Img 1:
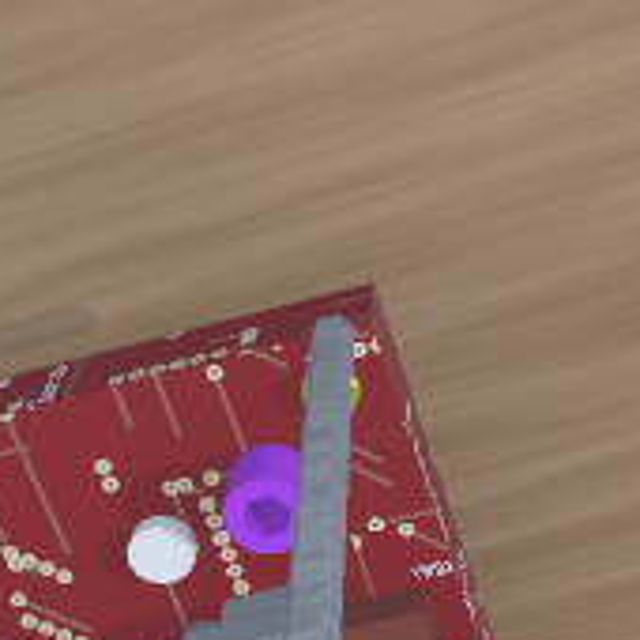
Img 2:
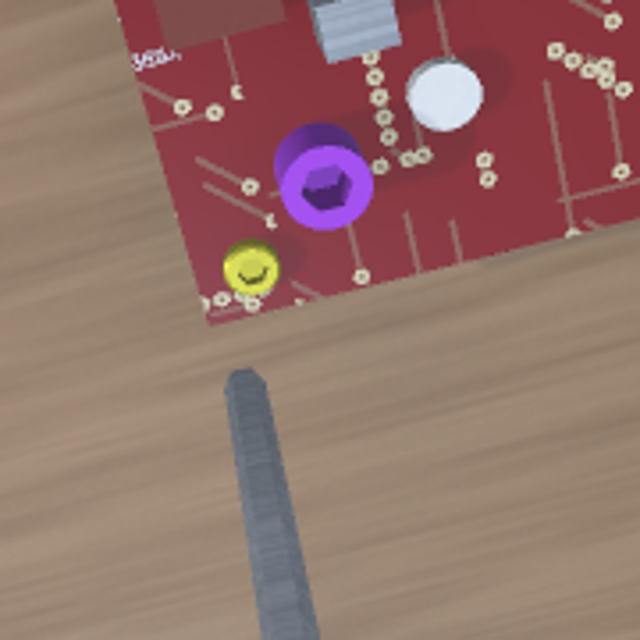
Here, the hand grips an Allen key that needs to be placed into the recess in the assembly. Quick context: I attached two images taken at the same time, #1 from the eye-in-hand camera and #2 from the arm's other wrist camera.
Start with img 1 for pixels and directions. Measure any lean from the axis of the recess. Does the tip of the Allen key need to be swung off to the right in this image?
Yes.
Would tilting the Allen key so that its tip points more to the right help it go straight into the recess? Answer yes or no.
yes
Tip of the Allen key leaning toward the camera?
Yes
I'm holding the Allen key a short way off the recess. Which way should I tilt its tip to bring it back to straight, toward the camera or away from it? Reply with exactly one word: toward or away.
away
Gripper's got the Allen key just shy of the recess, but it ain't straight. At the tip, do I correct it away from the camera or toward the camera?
Away
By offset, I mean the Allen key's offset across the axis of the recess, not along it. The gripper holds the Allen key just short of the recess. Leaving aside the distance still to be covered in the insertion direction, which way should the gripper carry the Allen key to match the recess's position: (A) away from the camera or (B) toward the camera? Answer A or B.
A
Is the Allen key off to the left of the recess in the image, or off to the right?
It's off to the right.
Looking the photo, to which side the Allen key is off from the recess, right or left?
Right
